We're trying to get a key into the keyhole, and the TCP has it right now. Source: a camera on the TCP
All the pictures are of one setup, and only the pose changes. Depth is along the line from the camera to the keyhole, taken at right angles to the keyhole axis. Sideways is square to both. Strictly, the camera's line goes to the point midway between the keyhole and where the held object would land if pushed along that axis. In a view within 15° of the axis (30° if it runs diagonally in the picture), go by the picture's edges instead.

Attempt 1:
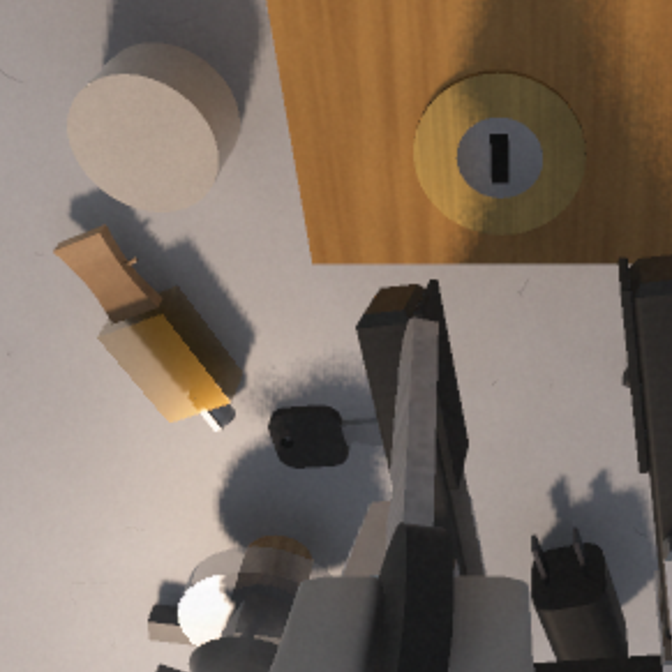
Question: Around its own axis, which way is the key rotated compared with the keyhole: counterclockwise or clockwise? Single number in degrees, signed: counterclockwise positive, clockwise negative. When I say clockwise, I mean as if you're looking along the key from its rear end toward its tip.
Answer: -18
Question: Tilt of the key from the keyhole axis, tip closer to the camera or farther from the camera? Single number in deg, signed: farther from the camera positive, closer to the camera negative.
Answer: -5
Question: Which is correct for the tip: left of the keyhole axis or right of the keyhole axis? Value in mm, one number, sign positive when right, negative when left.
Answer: -8.2
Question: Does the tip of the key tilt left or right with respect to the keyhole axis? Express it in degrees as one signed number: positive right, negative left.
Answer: -4
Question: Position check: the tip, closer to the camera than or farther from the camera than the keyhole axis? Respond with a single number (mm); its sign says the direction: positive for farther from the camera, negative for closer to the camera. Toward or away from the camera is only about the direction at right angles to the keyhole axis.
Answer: -6.8
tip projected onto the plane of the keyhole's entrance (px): (454, 113)

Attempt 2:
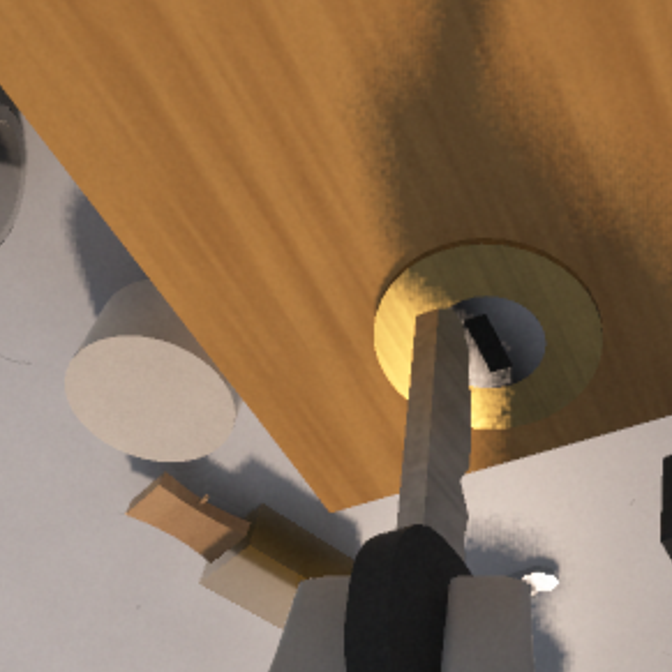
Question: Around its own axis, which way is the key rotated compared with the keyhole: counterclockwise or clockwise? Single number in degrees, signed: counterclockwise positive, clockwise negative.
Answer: 2
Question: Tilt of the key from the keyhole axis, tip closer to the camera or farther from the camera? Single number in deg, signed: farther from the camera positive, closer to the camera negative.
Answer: -7
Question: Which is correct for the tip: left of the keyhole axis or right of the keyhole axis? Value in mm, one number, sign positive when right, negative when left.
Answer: -5.2
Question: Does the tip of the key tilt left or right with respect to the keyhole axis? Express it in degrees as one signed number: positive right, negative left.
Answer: -2
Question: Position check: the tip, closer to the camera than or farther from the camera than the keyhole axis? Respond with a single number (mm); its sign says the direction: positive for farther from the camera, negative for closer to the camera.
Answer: -10.3
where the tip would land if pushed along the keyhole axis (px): (452, 270)

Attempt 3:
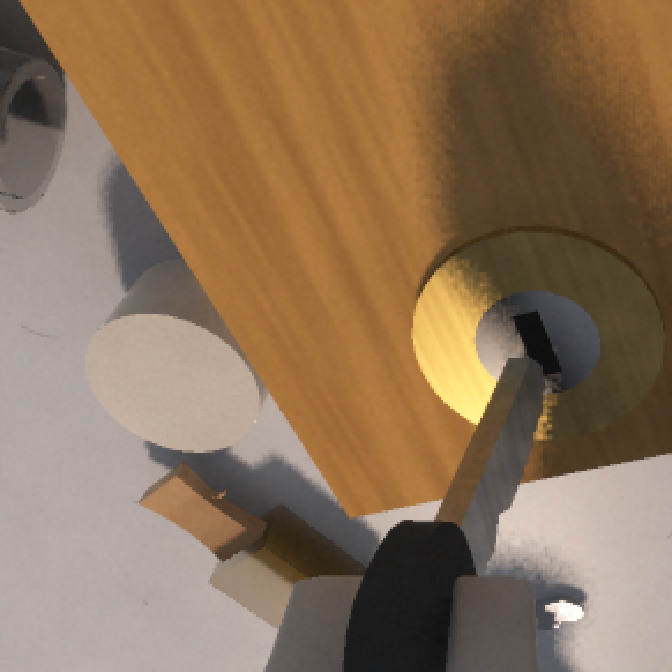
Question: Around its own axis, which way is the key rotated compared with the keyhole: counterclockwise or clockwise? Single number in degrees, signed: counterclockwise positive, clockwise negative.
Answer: -10
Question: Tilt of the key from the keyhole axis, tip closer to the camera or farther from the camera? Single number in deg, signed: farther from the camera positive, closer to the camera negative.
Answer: 1
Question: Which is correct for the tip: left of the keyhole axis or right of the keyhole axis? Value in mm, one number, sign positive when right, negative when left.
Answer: -0.2
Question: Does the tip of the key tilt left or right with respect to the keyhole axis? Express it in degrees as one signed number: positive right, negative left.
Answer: 9
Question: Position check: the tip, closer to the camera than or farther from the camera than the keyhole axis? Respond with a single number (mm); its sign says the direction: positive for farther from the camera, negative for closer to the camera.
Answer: 2.9
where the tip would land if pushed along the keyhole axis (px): (533, 364)

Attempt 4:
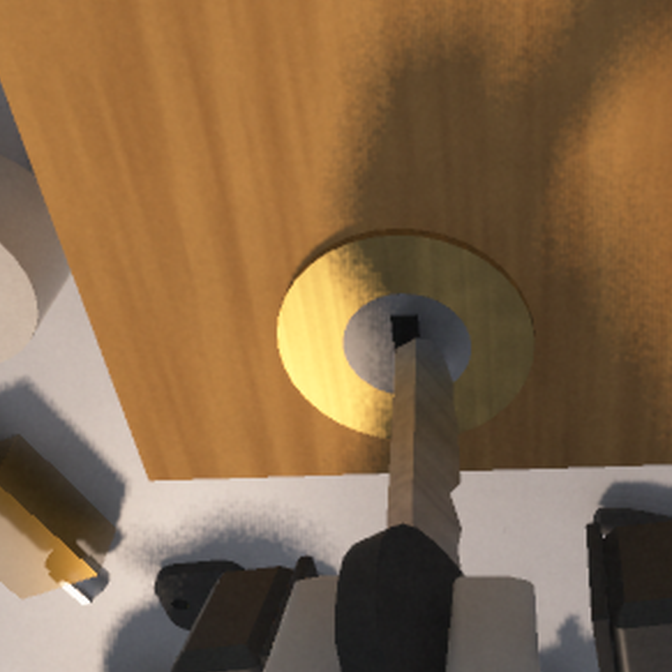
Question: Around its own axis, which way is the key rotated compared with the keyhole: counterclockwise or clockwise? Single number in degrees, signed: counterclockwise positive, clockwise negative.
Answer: 29
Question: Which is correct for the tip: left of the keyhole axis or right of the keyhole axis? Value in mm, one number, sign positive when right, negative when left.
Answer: 2.3
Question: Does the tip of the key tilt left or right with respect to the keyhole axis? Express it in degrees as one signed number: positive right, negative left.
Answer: -2
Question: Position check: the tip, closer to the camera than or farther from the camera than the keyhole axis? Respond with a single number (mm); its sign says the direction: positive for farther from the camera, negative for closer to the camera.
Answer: 0.4
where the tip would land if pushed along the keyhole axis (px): (427, 351)

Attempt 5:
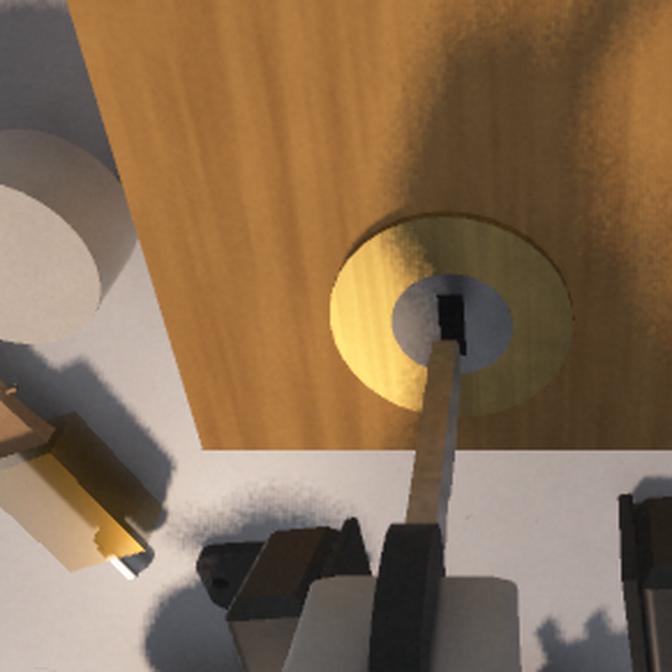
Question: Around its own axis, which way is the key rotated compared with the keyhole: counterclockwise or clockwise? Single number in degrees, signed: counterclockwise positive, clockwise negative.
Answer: 0
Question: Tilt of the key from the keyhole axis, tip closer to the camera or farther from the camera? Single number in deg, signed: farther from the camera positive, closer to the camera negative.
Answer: 0
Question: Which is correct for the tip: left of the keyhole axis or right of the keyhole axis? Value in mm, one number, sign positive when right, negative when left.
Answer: 0.0
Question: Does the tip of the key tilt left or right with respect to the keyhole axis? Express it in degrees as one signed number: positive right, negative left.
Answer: 0
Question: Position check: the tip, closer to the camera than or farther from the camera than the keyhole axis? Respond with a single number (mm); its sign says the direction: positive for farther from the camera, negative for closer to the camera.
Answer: 0.0
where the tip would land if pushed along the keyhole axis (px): (452, 325)

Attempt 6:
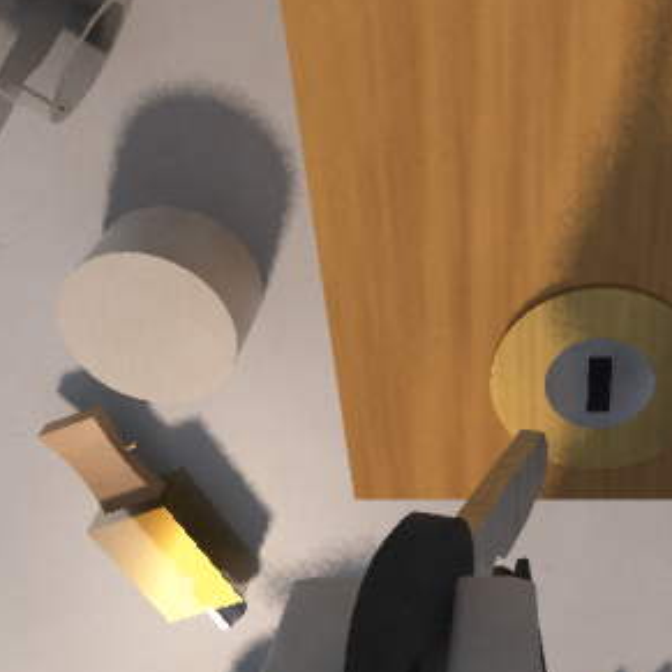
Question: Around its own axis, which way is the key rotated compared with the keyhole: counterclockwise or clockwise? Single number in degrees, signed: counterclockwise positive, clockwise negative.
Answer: 0
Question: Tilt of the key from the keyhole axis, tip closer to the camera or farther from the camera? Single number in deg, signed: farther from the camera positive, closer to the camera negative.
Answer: 17
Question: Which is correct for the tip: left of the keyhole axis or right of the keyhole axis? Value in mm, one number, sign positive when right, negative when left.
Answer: -8.1
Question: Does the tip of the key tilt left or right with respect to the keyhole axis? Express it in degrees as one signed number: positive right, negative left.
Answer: 13
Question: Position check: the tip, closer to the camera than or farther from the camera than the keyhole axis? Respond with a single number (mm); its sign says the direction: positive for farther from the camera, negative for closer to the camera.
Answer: -0.5
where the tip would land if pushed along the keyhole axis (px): (537, 384)

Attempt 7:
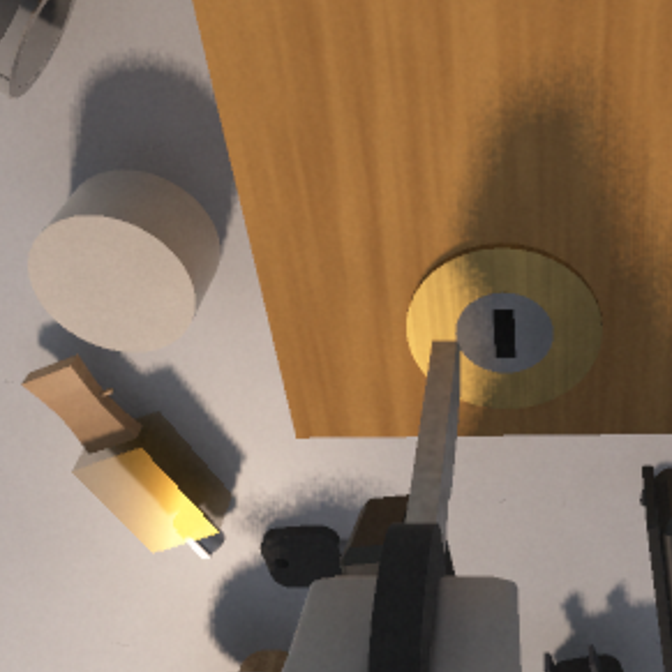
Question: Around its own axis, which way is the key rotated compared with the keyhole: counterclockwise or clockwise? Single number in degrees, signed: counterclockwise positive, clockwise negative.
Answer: -1
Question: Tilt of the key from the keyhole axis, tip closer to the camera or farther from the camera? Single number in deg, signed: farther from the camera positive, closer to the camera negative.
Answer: 0
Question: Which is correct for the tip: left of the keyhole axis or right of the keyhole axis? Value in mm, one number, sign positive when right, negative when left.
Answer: -6.9
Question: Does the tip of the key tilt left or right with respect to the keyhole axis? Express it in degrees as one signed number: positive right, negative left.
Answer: 0
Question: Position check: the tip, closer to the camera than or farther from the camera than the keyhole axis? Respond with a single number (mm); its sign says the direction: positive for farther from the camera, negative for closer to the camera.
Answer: -15.7
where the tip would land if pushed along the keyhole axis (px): (463, 236)

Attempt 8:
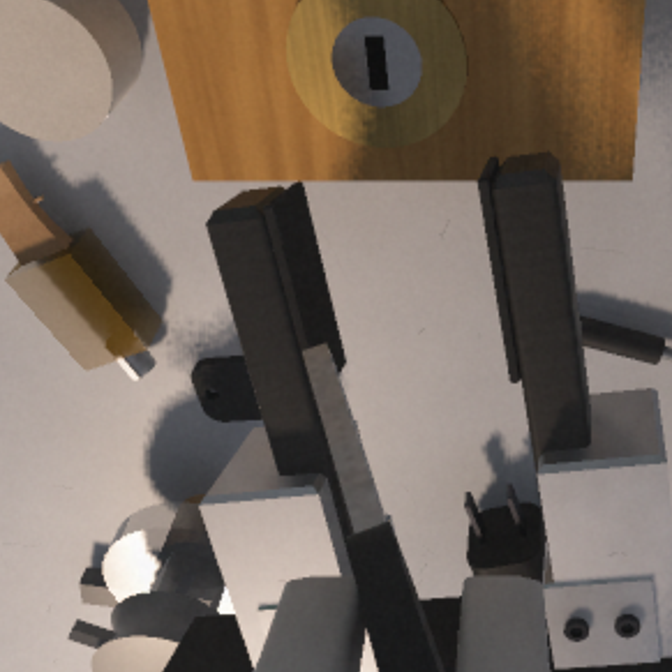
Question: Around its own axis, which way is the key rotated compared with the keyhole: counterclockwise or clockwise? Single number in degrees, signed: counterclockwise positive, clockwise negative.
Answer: 8
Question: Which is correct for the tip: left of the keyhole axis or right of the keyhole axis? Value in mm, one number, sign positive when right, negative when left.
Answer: 5.0
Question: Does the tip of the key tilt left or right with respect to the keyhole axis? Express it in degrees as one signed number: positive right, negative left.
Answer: -19
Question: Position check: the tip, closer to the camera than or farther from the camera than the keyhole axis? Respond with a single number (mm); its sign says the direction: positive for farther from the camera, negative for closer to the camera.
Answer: 7.9
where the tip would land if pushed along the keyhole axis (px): (391, 118)
